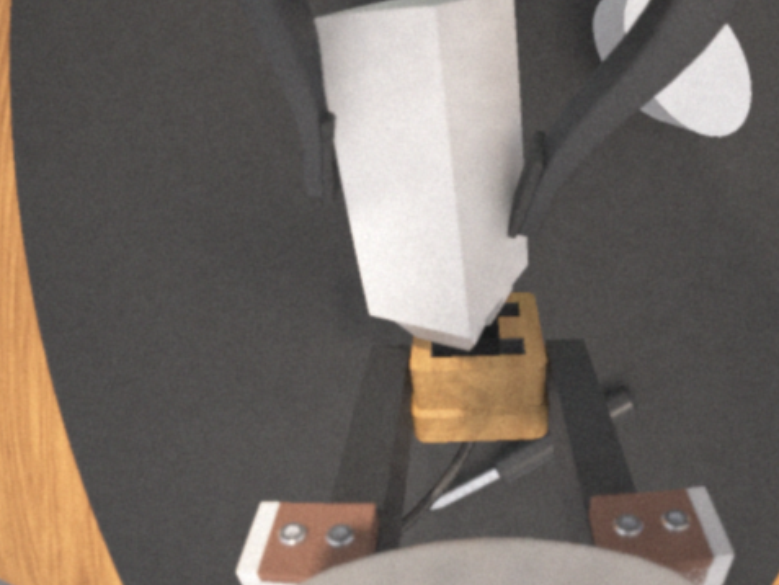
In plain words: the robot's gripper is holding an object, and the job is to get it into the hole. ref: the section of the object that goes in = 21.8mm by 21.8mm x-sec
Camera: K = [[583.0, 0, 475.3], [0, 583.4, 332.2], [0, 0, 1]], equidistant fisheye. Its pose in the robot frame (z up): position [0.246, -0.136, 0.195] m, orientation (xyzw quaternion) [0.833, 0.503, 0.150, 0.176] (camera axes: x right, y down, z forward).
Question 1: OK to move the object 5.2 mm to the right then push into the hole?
Not yet. Swing the object's back end 2.9 deg to the right, pivoting on its tip. Turn it 27.2 deg anticlockwise, as seen from its back end. Then make that move, and slide it straight in.
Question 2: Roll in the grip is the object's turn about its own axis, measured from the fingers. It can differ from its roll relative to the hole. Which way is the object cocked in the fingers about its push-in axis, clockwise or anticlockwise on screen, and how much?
clockwise, 24.1°
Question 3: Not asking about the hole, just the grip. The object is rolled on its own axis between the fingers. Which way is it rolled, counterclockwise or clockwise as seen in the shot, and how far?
Clockwise, 24.1°
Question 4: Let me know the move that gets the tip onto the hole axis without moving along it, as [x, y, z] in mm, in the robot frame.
[2.1, 4.7, 0.1]
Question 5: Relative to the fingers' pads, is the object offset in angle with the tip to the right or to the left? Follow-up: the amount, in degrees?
right, 16.5 deg
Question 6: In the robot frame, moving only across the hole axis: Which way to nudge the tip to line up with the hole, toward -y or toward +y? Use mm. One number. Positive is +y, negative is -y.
+4.7
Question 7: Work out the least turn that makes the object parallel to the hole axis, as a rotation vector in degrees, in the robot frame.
[0, 0, -3]
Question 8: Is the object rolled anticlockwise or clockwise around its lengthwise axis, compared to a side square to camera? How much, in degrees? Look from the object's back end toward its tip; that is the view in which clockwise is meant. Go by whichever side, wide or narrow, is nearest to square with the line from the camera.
clockwise, 31.8 deg
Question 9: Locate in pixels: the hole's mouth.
(477, 328)
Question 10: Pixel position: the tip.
(456, 327)
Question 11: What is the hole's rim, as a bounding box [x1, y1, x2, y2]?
[432, 302, 523, 356]
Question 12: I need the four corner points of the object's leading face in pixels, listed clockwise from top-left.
(445, 306), (495, 317), (469, 350), (417, 337)
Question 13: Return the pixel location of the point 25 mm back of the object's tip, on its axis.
(446, 239)
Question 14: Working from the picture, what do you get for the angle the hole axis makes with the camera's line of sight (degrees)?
53.9 deg
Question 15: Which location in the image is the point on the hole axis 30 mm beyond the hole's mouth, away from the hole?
(473, 221)
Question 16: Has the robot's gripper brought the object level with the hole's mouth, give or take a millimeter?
yes
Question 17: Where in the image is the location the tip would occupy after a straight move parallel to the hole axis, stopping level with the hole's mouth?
(456, 329)
